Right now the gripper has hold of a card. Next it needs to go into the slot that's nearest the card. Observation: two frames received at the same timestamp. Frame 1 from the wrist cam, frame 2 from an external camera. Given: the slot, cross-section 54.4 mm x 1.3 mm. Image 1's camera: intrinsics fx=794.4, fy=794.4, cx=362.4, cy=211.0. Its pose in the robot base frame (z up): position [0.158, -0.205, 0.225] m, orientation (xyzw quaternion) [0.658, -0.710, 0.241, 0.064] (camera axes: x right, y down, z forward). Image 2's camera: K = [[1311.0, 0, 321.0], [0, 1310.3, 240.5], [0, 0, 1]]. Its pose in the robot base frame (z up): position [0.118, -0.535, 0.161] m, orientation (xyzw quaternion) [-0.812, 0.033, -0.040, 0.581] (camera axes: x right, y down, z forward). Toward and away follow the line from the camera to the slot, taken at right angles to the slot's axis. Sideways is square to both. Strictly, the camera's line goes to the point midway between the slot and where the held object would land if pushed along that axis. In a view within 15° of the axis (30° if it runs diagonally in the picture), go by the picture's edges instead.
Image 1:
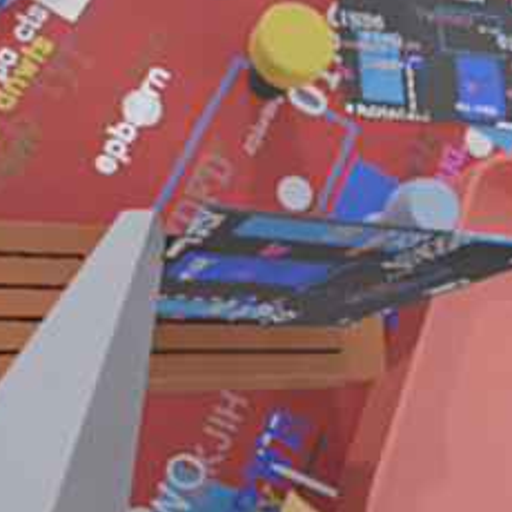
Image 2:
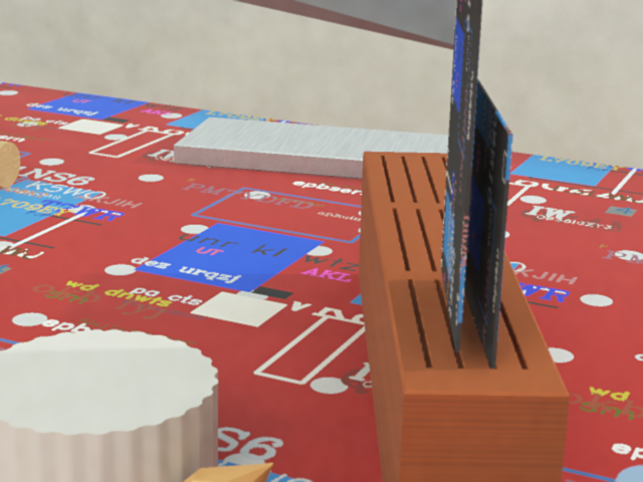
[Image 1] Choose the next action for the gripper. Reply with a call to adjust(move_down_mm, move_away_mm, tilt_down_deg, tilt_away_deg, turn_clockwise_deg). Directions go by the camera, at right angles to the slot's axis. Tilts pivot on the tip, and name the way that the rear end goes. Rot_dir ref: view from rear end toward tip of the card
adjust(0.1, 0.0, 0, 0, -2)
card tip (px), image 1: [234, 319]
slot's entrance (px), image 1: [231, 321]
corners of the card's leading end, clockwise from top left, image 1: [118, 310], [338, 322], [338, 326], [117, 314]
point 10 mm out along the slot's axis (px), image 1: [243, 315]
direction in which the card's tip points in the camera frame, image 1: [-0.41, 0.26, 0.88]
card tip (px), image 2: [449, 306]
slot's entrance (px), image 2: [448, 319]
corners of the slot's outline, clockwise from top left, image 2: [434, 280], [439, 280], [464, 366], [458, 365]
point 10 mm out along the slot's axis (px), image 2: [450, 279]
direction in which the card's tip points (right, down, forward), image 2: [-0.03, 0.95, 0.32]
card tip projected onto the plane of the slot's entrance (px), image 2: [448, 319]
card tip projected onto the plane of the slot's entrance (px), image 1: [230, 321]
